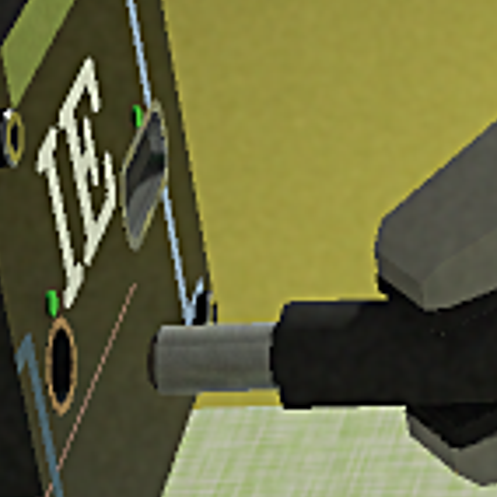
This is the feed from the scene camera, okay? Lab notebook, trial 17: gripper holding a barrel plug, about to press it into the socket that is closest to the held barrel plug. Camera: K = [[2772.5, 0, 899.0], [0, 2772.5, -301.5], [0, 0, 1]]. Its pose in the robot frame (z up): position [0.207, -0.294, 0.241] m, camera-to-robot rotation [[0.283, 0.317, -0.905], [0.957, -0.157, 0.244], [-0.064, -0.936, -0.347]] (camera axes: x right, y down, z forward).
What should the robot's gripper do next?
Swing the barrel plug's tail end 2 degrees up in the image, pivoting on its tip. Shift the barrel plug 1 mm closer to the camera. Then push it straight in.

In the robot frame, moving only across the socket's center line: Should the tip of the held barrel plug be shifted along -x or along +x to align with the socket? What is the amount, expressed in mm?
+x, 1 mm

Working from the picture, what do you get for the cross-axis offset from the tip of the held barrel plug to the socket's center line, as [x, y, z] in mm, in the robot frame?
[0.7, -0.2, 0.6]

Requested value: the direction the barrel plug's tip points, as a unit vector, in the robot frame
[-0.25, -0.97, 0.04]
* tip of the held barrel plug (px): (153, 360)
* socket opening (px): (61, 365)
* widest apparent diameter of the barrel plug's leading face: 48 px
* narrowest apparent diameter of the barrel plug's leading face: 11 px
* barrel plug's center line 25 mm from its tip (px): (456, 349)
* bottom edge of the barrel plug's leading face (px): (152, 384)
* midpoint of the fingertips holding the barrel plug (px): (414, 361)
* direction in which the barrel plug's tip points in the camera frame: [-1.00, 0.03, -0.02]
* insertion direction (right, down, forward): [-1.00, 0.07, -0.01]
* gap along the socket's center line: 7 mm
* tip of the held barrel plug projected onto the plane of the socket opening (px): (64, 367)
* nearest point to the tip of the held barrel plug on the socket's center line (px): (150, 359)
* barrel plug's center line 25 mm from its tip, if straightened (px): (455, 337)
